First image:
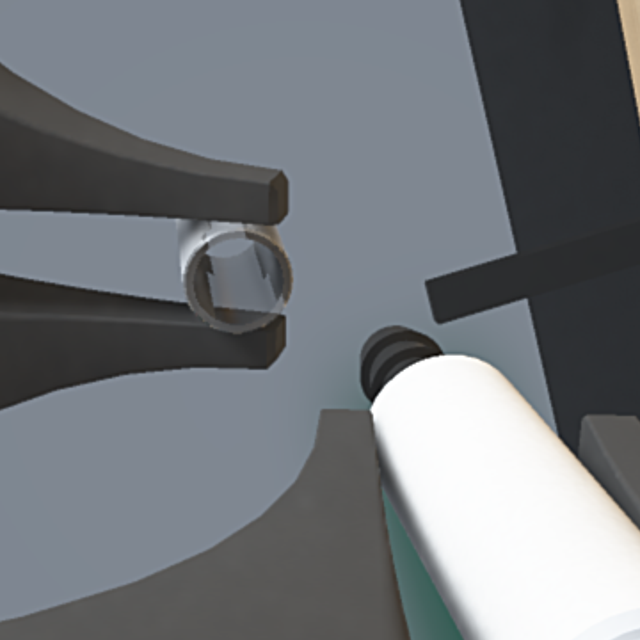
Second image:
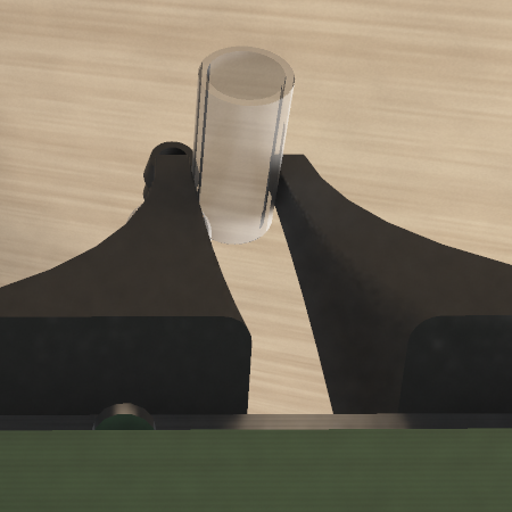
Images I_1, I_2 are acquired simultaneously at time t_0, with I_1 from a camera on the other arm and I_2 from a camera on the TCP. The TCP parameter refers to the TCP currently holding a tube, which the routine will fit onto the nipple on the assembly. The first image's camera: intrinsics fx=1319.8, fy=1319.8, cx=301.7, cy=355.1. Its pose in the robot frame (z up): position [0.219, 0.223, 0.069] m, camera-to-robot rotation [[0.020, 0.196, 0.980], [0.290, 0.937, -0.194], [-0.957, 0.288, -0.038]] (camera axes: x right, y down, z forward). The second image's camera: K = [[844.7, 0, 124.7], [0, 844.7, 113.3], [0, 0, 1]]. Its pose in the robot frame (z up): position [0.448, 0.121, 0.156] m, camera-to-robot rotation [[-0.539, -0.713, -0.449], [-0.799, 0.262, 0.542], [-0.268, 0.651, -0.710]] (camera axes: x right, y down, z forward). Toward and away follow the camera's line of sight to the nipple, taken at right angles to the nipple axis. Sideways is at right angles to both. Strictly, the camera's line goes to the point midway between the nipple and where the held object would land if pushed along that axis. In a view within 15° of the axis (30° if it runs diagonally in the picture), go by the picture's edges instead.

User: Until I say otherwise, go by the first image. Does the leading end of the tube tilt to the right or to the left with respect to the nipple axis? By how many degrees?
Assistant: 3° left

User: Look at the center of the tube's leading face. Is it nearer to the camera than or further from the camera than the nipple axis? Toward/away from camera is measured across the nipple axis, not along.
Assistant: Nearer

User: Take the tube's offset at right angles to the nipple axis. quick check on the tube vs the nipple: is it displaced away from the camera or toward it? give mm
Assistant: toward the camera, 15.6 mm

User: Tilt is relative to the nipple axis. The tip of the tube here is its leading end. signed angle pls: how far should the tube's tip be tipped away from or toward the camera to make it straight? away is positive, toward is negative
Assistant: +2°
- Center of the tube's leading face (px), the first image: (238, 282)
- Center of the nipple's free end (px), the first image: (392, 357)
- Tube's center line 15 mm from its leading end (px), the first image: (229, 246)
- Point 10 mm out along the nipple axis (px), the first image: (372, 328)
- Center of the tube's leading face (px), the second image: (230, 213)
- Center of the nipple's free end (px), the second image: (172, 157)
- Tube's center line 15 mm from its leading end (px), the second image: (238, 143)
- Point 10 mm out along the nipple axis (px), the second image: (175, 117)
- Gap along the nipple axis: 6.3 mm
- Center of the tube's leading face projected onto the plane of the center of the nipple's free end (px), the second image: (227, 237)
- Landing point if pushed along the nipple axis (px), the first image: (246, 299)

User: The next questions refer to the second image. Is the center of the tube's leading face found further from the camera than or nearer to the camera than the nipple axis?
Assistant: Nearer

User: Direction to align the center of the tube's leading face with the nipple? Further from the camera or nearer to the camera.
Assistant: Further

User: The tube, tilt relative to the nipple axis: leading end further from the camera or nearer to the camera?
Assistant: Nearer
